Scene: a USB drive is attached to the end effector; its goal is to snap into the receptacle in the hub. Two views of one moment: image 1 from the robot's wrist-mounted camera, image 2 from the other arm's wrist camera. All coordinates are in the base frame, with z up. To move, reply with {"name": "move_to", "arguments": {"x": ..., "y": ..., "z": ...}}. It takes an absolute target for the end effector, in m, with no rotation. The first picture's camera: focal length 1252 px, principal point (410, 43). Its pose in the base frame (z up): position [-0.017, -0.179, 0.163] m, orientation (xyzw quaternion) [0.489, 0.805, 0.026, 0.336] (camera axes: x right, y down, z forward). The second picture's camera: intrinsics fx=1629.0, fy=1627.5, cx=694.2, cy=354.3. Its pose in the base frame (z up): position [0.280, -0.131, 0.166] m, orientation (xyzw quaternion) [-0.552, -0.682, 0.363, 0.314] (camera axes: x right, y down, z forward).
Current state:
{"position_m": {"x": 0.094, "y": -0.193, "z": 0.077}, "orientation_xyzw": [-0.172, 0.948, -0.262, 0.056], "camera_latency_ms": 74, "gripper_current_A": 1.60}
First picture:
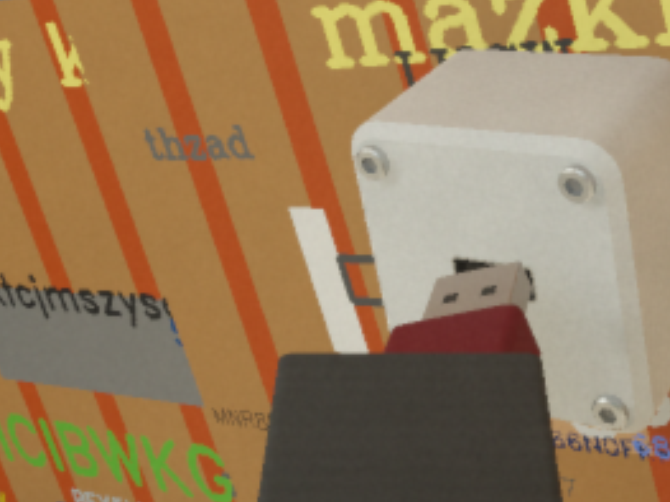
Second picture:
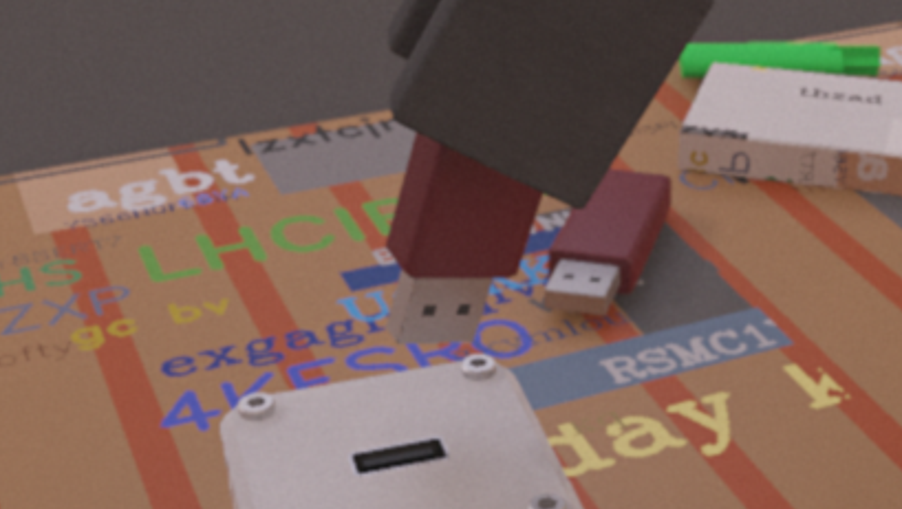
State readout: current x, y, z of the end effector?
{"x": 0.094, "y": -0.193, "z": 0.077}

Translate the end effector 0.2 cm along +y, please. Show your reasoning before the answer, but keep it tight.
Now at {"x": 0.094, "y": -0.193, "z": 0.077}
Move by {"x": 0.000, "y": 0.002, "z": 0.000}
x: 0.094 + 0.000 = 0.094
y: -0.193 + 0.002 = -0.191
z: 0.077 + 0.000 = 0.077
Answer: {"name": "move_to", "arguments": {"x": 0.094, "y": -0.191, "z": 0.077}}

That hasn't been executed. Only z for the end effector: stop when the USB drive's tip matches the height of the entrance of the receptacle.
{"name": "move_to", "arguments": {"x": 0.094, "y": -0.193, "z": 0.064}}
